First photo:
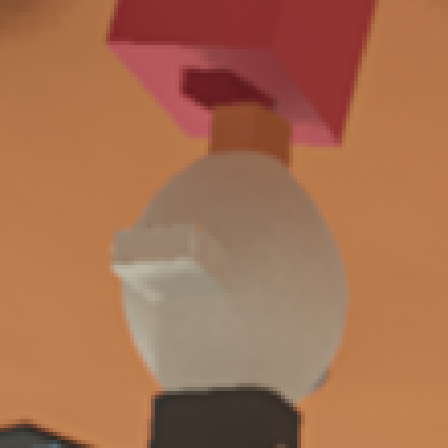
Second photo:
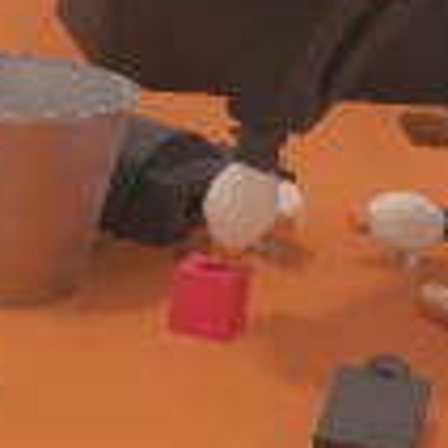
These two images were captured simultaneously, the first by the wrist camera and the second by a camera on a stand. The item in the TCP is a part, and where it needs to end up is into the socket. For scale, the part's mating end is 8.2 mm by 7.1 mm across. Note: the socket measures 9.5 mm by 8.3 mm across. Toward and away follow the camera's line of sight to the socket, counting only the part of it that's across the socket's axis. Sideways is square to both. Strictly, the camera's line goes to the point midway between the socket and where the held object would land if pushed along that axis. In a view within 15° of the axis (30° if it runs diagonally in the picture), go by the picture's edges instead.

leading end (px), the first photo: (251, 126)
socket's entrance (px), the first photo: (227, 97)
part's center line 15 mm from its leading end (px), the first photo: (239, 274)
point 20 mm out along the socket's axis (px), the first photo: (173, 293)
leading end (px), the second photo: (225, 259)
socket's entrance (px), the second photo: (213, 267)
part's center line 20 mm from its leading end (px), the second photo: (246, 190)
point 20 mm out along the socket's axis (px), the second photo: (222, 194)
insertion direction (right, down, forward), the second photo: [-0.10, 0.96, 0.25]
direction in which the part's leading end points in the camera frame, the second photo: [-0.25, 0.92, 0.31]
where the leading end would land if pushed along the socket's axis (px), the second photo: (224, 269)
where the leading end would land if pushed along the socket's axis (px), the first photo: (258, 99)
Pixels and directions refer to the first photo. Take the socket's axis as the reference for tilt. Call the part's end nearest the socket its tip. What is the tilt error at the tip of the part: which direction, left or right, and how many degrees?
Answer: Left, 8°
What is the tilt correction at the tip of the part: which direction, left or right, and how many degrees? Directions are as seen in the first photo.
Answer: Right, 8°
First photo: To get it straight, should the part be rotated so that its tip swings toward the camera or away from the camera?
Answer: Toward the camera
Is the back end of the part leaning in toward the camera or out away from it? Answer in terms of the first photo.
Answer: toward
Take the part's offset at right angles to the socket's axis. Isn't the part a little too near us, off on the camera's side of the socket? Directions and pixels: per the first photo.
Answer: Yes
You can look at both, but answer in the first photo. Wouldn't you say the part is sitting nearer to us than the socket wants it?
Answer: Yes
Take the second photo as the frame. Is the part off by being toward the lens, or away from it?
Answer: Toward the lens, 1.1 mm.
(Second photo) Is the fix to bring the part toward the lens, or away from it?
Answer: Away from the lens, 1.1 mm.
